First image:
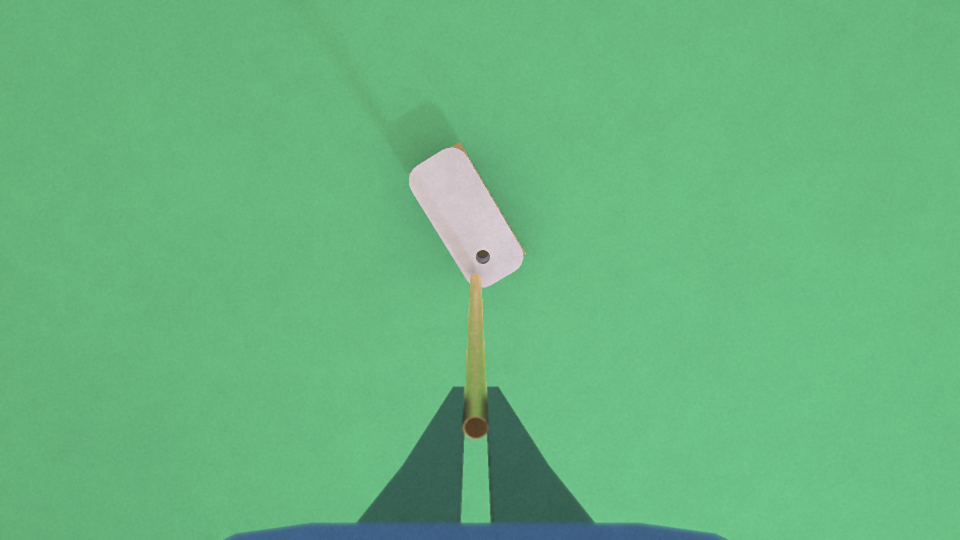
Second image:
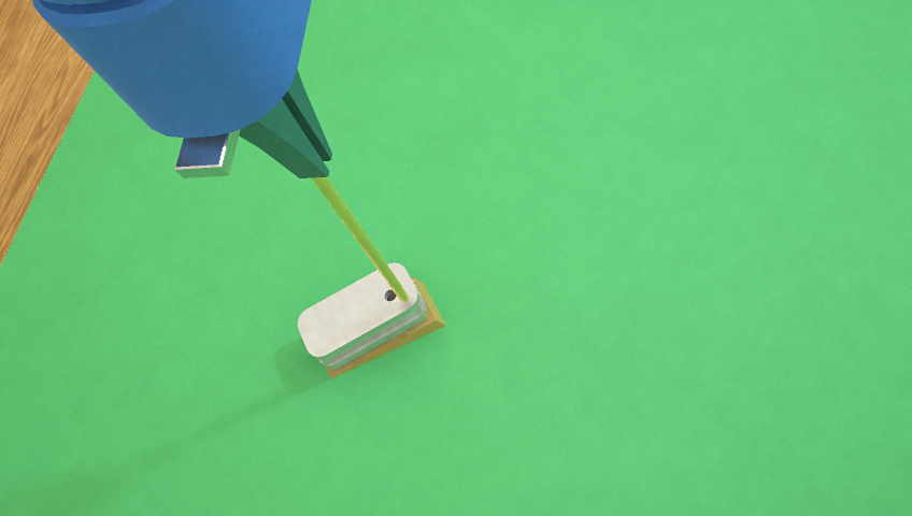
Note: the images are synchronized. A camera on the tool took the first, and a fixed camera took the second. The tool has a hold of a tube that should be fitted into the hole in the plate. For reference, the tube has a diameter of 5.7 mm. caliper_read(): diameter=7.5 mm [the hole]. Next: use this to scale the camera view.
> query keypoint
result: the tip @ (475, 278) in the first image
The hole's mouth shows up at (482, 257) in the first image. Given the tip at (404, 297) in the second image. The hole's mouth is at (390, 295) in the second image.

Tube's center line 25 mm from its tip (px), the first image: (475, 290)
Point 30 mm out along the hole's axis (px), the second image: (374, 274)
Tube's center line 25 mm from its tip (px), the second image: (391, 279)
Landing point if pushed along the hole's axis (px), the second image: (406, 301)
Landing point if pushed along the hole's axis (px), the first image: (475, 276)

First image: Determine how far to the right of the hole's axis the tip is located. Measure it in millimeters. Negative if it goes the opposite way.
-3.8

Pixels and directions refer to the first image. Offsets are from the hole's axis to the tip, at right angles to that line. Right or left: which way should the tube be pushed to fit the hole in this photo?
It should be pushed to the right.

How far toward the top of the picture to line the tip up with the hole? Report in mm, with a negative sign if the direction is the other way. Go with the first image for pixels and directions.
10.4

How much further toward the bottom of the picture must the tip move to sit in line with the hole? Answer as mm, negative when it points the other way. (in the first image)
-10.4

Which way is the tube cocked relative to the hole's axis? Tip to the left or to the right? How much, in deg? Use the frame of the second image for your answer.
0°

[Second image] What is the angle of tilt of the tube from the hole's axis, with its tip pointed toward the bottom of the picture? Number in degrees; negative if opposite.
0

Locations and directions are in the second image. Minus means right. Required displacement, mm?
10.1 mm

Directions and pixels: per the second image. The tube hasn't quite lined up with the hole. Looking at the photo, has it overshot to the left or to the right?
It has overshot to the right.
